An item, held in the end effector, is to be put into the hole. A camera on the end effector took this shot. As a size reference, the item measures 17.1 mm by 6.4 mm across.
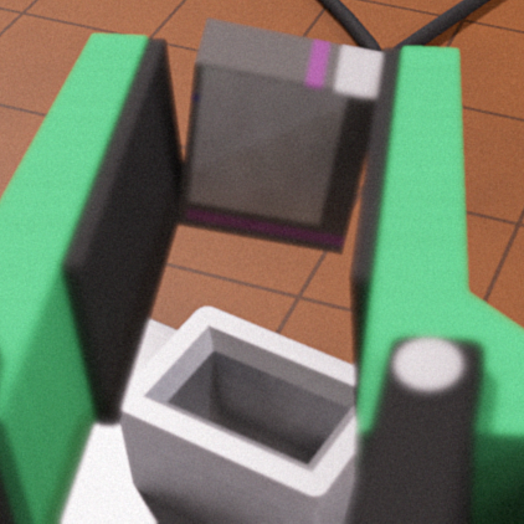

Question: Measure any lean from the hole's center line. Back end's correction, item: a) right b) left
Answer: b

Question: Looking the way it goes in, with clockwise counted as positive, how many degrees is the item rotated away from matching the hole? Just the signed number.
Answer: -25

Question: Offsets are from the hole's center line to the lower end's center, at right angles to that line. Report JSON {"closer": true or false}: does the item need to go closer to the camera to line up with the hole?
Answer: {"closer": false}

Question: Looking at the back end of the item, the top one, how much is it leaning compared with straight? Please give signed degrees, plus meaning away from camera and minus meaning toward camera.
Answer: -10°

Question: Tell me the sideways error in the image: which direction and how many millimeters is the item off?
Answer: Right, 2.9 mm
